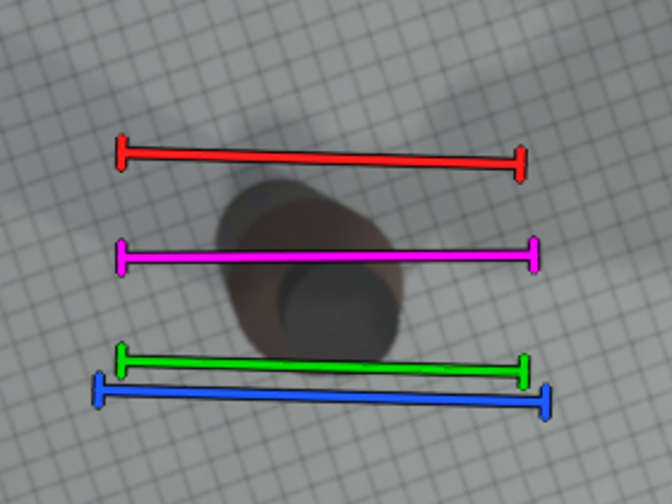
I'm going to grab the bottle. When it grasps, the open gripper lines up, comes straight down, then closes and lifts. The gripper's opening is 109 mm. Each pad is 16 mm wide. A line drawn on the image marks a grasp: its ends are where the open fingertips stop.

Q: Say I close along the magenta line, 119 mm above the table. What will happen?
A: It's held firmly, and lifts cleanly.
